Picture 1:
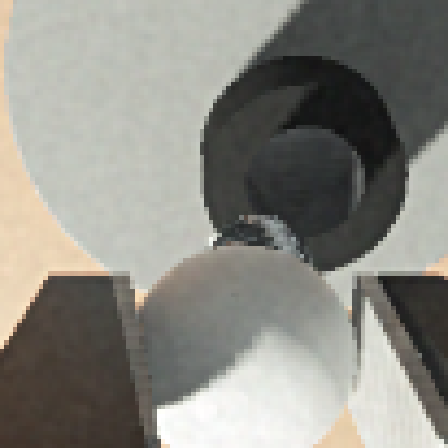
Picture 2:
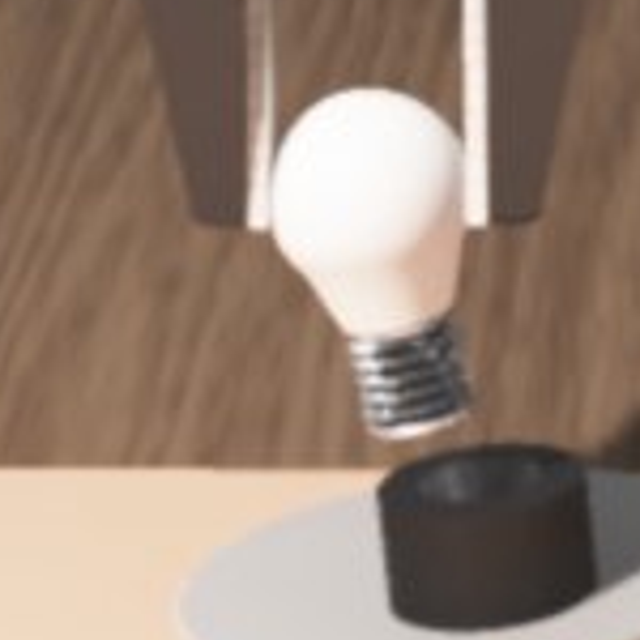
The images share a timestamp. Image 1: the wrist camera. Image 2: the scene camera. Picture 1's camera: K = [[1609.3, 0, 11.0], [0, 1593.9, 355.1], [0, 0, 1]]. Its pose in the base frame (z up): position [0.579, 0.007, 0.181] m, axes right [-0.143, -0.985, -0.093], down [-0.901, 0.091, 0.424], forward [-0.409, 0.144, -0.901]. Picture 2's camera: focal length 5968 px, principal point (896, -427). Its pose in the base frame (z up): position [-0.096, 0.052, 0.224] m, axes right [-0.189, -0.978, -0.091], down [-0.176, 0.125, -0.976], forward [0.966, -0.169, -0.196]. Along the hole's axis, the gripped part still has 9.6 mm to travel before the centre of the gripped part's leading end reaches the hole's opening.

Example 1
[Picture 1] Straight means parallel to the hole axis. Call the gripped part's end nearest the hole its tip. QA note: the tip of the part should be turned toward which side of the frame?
Left
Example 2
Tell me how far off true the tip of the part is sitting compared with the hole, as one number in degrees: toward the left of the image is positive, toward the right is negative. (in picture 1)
-6°
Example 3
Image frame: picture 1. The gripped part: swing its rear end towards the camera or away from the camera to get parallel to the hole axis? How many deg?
Away, 2°
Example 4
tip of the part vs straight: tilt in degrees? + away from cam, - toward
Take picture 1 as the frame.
+2°
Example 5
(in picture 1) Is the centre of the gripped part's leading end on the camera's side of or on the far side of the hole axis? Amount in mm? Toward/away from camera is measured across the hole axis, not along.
Far side, 5 mm
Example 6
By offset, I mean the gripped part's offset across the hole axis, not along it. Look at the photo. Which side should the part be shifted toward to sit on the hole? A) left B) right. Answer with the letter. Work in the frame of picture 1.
B
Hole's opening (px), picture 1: (304, 182)
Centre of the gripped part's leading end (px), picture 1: (258, 263)
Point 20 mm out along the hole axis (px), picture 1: (318, 246)
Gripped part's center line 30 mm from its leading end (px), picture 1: (236, 376)
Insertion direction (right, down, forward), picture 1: [0.09, -0.42, 0.90]
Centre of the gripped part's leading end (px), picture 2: (422, 418)
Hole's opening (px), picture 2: (481, 479)
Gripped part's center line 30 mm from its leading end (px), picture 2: (360, 153)
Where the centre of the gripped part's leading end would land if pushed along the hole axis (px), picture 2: (431, 504)
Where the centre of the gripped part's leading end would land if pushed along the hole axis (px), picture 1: (254, 232)
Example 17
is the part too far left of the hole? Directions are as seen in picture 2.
yes
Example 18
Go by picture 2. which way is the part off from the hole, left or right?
left
